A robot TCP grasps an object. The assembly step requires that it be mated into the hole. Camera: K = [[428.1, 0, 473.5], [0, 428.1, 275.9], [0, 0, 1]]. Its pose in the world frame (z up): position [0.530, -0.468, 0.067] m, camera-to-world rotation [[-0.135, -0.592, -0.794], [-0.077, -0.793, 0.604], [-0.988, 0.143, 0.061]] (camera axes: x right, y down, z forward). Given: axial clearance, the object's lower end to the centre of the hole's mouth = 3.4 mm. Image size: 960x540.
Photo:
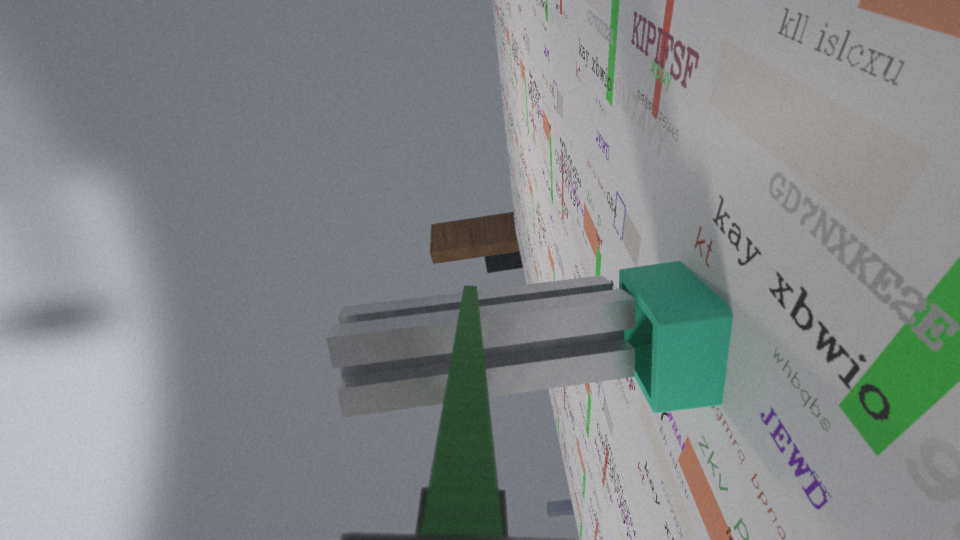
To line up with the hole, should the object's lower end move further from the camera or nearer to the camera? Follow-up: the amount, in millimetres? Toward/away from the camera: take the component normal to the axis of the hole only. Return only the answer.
Nearer, 8.5 mm
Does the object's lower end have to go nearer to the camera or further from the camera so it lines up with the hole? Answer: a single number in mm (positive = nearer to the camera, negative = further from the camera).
8.5
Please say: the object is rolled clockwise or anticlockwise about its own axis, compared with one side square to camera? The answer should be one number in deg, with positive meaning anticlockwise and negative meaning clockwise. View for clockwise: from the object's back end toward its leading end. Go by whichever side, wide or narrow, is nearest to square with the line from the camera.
-25
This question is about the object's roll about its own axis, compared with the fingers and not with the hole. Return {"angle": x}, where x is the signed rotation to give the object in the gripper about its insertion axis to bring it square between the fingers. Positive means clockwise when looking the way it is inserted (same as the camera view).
{"angle": 10}
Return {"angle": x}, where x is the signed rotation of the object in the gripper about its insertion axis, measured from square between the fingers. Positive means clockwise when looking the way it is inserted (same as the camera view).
{"angle": -10}
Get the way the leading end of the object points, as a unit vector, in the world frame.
[-0.12, 0.06, -0.99]
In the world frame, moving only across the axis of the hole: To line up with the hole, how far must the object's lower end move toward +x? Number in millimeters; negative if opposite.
4.7
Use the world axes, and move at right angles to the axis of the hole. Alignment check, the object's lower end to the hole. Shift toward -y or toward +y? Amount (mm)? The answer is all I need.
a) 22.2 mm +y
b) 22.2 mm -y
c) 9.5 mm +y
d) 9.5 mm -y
d
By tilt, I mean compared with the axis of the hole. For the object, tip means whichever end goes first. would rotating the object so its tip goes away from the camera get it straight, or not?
no
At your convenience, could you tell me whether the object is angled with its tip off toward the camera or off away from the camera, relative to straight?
Away
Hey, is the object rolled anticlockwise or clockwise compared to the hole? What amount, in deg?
Anticlockwise, 9°
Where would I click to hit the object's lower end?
(617, 322)
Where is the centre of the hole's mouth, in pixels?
(635, 337)
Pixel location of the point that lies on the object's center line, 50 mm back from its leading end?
(488, 339)
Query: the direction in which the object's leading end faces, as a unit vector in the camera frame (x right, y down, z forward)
[0.99, -0.12, 0.07]
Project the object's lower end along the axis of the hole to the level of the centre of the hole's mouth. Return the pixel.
(626, 321)
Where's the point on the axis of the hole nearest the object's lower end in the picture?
(626, 338)
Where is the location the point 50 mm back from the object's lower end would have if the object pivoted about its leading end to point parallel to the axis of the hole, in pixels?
(488, 340)
